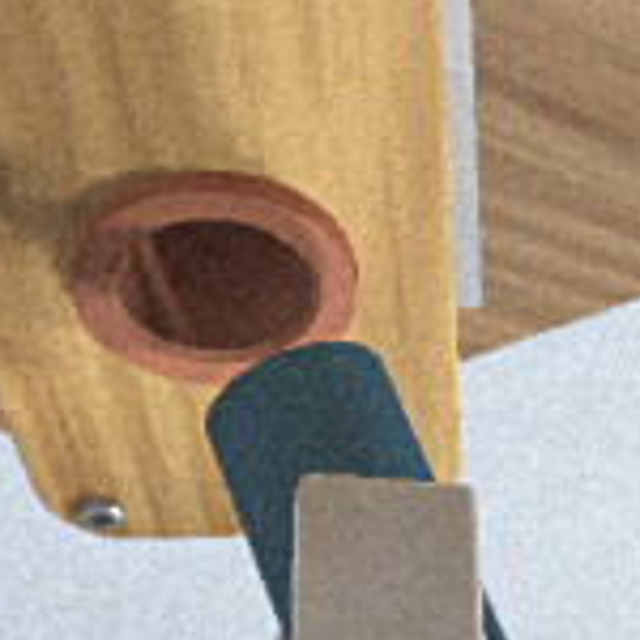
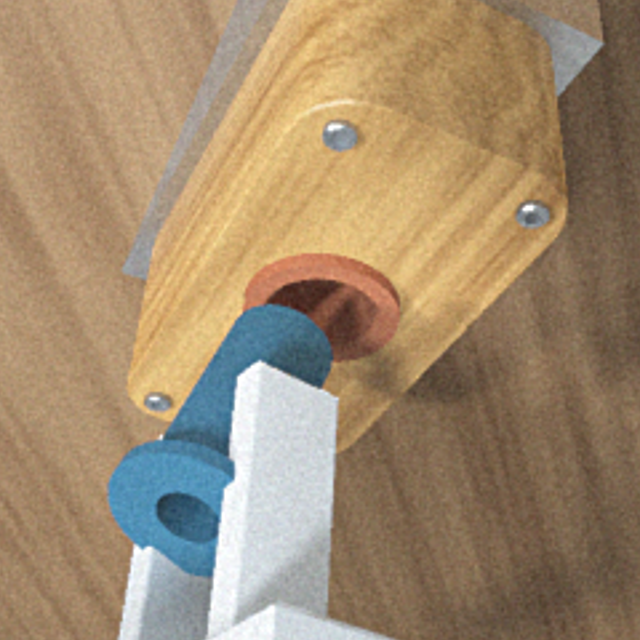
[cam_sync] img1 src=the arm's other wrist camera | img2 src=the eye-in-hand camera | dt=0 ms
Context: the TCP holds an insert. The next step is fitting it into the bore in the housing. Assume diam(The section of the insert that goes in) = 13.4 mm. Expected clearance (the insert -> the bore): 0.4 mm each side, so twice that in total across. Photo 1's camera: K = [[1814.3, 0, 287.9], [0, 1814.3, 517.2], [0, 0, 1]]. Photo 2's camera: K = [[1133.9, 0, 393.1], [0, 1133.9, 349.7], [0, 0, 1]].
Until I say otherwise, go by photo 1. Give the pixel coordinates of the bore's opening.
(213, 294)
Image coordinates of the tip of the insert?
(295, 401)
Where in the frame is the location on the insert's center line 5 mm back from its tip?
(319, 458)
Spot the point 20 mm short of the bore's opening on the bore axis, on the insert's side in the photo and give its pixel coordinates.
(199, 522)
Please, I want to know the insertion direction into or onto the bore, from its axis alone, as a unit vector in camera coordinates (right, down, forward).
[0.02, -0.82, 0.57]
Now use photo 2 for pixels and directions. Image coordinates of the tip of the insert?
(281, 349)
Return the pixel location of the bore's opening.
(321, 316)
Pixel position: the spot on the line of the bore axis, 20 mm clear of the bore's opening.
(312, 445)
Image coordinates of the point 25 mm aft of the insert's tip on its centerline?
(205, 485)
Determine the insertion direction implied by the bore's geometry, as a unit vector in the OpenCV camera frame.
[0.02, -0.80, 0.59]
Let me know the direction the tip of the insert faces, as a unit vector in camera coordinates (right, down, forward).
[0.25, -0.59, 0.77]
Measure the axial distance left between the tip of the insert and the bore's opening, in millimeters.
8.7 mm
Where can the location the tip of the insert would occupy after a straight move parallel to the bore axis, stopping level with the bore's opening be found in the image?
(286, 294)
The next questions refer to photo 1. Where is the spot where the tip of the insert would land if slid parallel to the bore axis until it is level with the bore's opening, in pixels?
(298, 307)
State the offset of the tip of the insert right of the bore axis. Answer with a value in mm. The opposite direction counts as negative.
6.2
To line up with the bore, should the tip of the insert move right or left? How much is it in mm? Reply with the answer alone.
left, 6.2 mm
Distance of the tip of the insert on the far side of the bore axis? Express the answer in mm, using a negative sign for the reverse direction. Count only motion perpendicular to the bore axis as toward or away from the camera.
1.0
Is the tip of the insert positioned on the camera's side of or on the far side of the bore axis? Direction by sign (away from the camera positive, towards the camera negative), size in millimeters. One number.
1.0
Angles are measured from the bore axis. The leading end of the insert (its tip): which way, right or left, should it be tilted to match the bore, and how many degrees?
Right, 20.4°
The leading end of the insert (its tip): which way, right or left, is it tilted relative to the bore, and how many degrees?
Left, 20.4°
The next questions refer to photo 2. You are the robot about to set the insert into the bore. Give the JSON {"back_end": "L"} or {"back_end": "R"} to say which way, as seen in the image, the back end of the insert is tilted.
{"back_end": "L"}
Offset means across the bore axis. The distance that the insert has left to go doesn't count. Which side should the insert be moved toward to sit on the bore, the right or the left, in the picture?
right
